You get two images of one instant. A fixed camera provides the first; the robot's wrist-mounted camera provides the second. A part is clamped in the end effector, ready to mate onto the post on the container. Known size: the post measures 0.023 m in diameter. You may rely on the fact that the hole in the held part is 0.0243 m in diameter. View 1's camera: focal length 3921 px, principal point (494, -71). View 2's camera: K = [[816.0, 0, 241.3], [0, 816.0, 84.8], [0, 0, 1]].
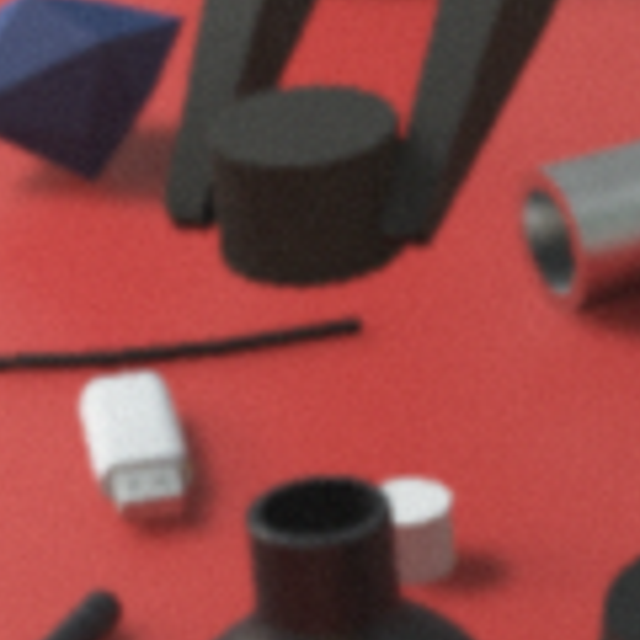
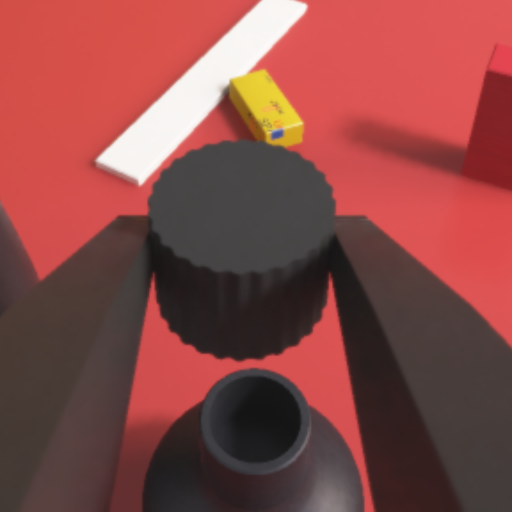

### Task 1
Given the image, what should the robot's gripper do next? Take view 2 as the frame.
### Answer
Tilt the part's tail end 2.4 deg to the near side, pivoting on its bottom. Shift the part 2.8 mm right and 1.1 mm to the far side. Then guide it straight on.
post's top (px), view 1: (319, 507)
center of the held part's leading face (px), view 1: (315, 245)
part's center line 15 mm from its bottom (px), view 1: (306, 156)
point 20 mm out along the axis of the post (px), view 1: (308, 391)
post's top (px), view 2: (255, 417)
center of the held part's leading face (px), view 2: (241, 287)
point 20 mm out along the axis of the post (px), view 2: (256, 362)
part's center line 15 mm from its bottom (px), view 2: (241, 224)
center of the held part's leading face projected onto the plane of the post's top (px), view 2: (241, 422)
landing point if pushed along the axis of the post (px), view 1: (338, 505)
